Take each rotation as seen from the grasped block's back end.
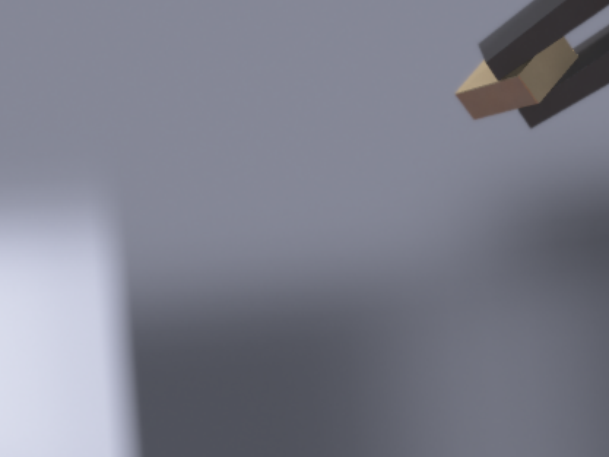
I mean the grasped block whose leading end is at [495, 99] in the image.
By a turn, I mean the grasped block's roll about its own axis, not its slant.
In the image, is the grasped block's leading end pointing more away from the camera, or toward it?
toward

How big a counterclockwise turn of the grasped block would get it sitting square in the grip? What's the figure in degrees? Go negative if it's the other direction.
1
